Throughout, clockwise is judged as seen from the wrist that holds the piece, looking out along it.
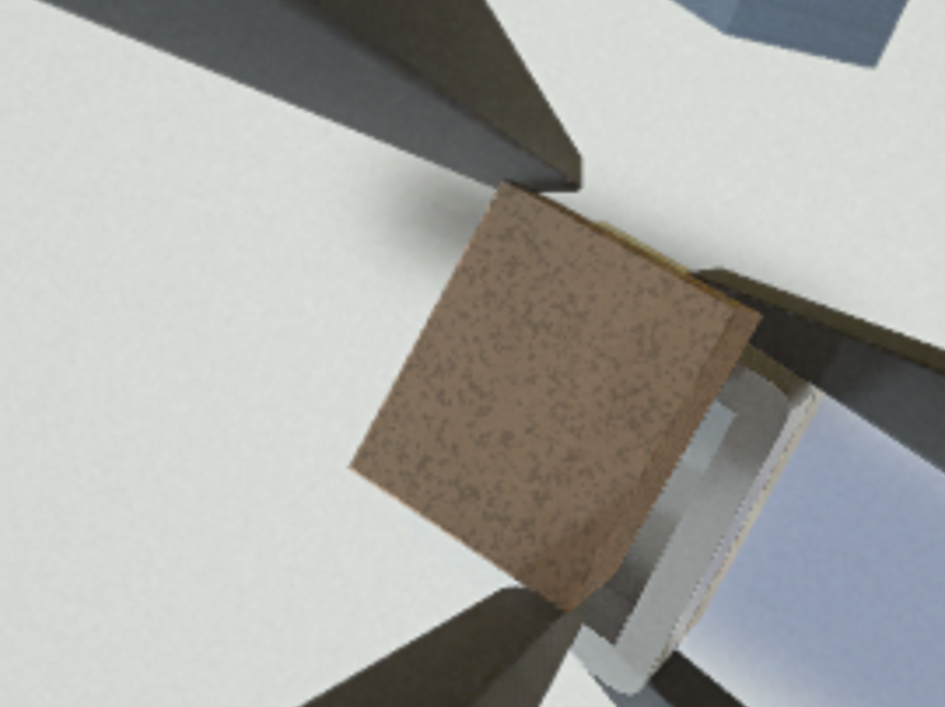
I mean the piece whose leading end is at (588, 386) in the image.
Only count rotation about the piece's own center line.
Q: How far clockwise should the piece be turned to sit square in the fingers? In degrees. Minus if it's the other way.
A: -30
